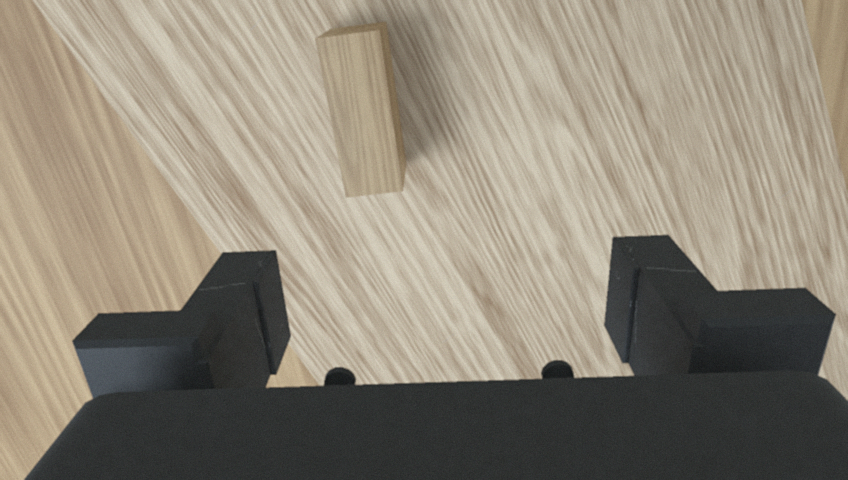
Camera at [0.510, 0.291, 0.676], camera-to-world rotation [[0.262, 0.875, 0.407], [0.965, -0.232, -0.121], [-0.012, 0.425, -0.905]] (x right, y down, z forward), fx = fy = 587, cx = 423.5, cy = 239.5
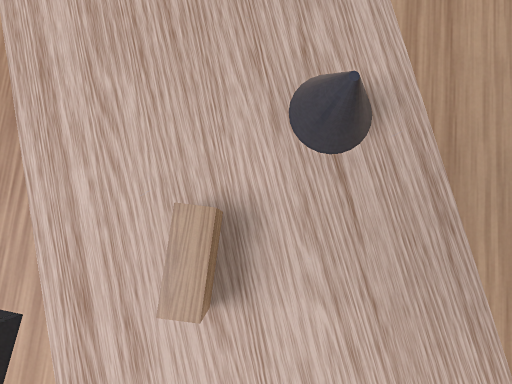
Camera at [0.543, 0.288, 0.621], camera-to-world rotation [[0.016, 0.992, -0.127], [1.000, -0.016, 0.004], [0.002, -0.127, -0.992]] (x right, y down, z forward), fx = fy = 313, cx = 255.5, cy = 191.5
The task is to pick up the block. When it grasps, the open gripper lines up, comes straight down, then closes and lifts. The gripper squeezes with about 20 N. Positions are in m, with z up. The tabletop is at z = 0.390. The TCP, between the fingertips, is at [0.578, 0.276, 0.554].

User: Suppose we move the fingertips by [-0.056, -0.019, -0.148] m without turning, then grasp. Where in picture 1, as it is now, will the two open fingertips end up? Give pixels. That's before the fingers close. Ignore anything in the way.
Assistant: [275, 22] and [453, 13]

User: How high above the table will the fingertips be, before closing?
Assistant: 0.016 m

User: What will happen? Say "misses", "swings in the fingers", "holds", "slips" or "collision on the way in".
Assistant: holds
